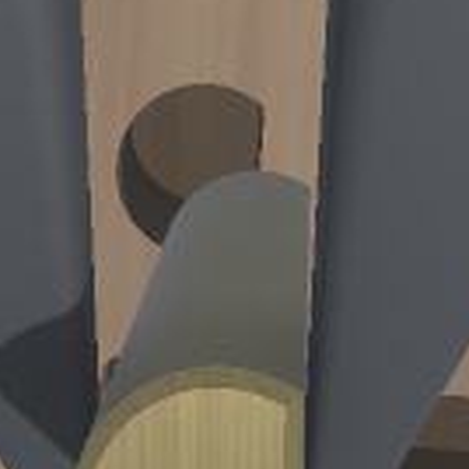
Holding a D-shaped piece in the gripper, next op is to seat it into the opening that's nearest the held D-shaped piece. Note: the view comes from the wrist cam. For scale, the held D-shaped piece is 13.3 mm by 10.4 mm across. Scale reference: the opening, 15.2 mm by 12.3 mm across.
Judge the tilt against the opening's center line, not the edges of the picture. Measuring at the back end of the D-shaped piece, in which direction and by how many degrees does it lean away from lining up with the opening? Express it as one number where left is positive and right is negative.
+2°
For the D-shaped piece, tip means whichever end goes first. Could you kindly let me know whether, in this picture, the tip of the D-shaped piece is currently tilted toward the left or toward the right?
The tip is tilted toward the right.
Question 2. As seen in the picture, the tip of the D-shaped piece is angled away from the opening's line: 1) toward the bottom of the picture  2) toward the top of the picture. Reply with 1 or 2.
1
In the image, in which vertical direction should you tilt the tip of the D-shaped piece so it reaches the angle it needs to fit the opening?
Up
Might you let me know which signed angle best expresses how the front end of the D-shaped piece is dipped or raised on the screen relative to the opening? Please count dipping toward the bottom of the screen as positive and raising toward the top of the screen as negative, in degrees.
+2°
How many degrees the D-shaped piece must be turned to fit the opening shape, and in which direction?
4° clockwise
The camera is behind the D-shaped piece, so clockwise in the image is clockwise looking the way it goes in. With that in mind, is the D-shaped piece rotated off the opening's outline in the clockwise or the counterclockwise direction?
It's rotated off in the counterclockwise direction.
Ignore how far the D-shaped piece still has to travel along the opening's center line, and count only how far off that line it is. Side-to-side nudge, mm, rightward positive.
-4.4 mm
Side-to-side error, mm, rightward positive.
4.4 mm
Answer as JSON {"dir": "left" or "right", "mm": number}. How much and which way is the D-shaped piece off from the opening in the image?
{"dir": "right", "mm": 4.4}
